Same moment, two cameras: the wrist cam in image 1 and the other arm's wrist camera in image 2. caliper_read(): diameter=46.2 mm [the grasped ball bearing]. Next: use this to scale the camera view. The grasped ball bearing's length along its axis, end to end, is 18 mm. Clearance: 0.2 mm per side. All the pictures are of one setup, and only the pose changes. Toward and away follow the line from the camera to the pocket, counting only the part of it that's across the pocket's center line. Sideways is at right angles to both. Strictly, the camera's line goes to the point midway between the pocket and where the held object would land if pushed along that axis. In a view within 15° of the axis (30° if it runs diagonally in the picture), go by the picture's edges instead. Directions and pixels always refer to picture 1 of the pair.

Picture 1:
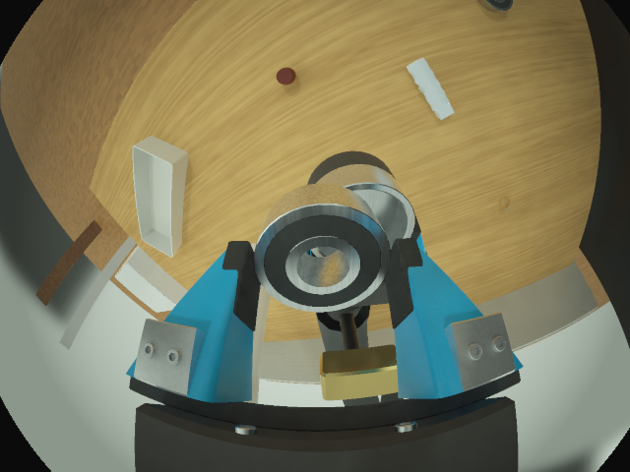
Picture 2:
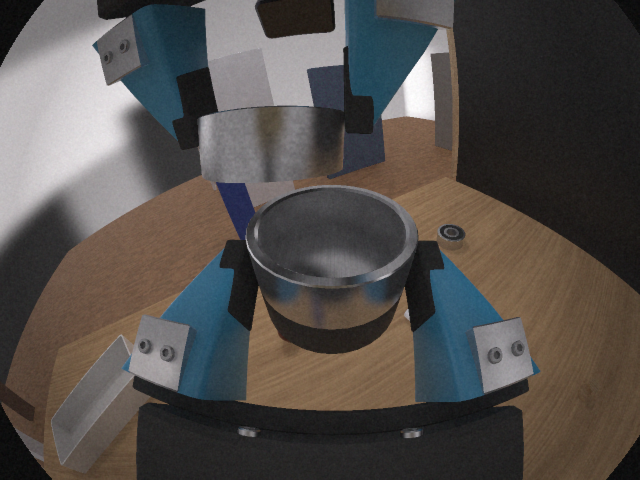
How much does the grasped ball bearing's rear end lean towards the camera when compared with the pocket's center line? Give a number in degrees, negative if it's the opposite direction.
+10
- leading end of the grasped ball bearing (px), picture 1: [320, 239]
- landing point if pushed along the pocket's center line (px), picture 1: [319, 217]

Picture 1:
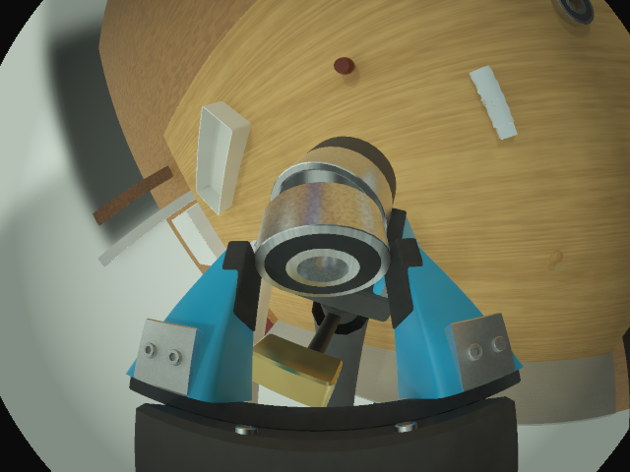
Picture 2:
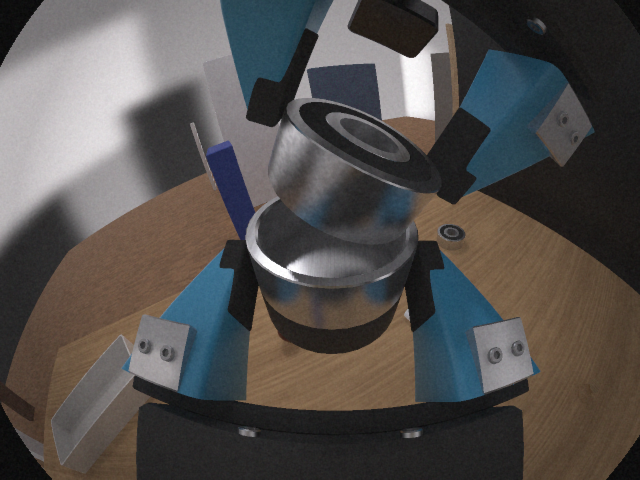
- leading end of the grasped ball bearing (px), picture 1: [322, 230]
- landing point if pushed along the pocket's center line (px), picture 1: [331, 214]

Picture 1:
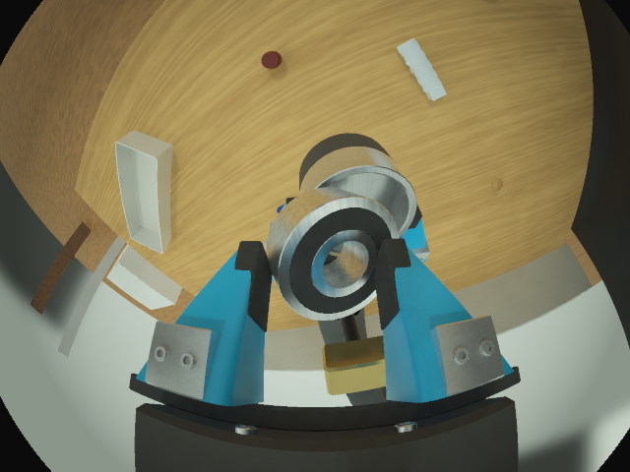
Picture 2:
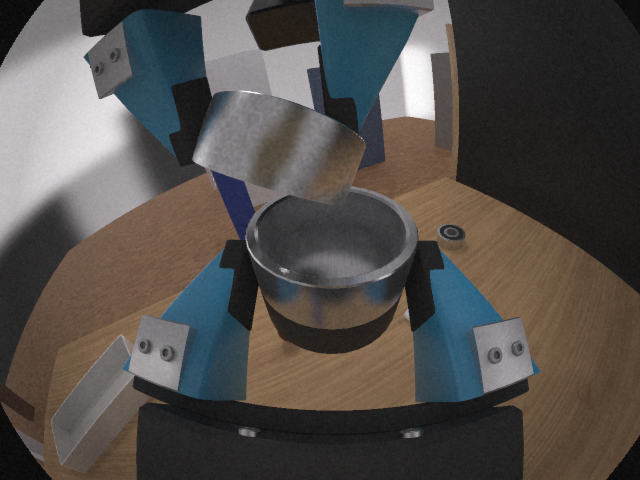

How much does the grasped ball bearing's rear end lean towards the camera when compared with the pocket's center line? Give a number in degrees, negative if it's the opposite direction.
+18
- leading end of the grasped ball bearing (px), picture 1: [324, 245]
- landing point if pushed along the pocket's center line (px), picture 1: [320, 221]

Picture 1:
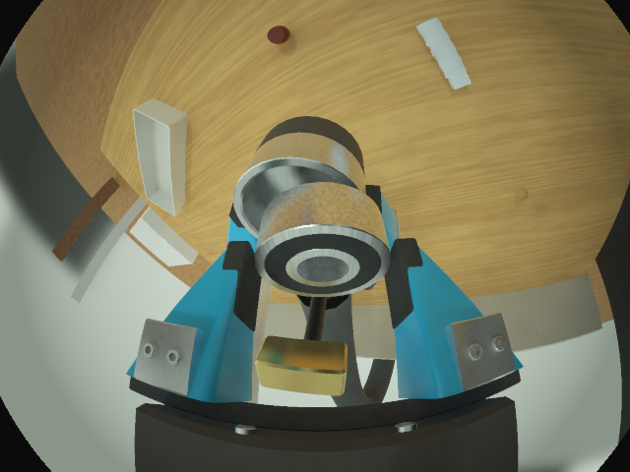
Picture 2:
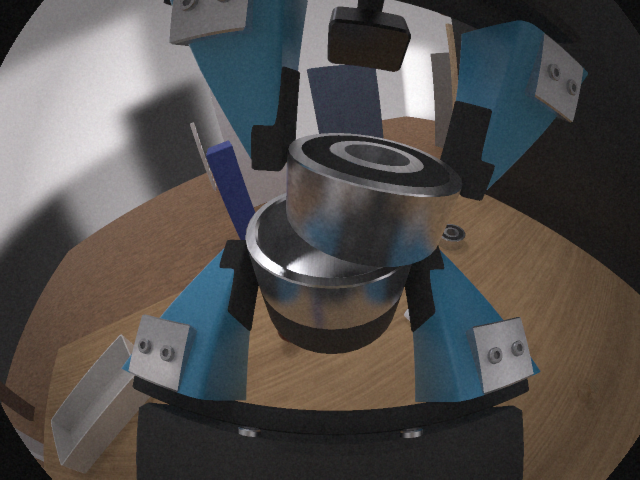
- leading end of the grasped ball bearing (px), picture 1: [322, 230]
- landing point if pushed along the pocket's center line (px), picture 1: [323, 221]

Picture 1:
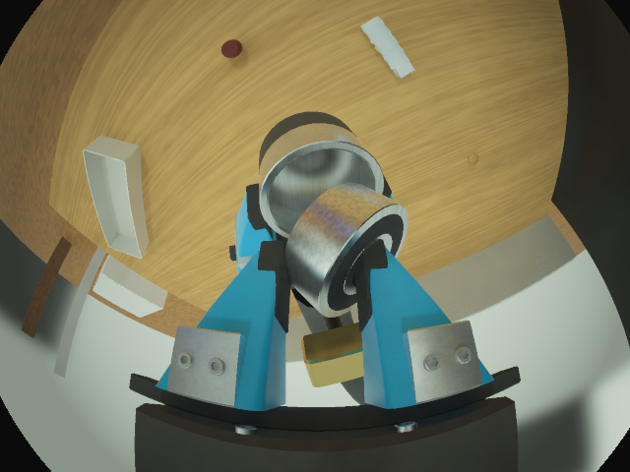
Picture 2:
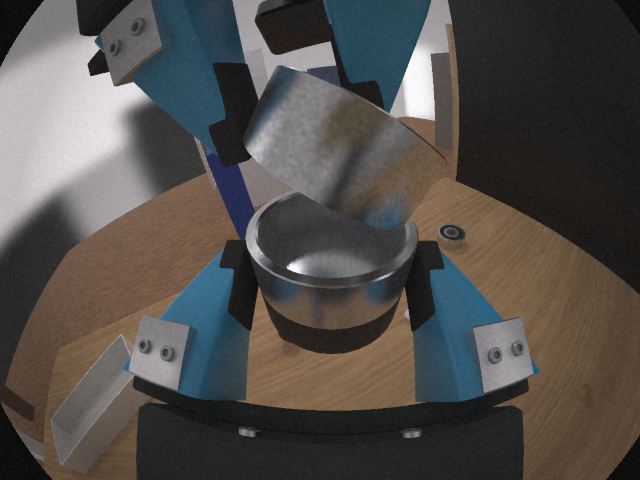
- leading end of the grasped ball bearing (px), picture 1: [334, 239]
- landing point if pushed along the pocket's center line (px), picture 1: [323, 208]
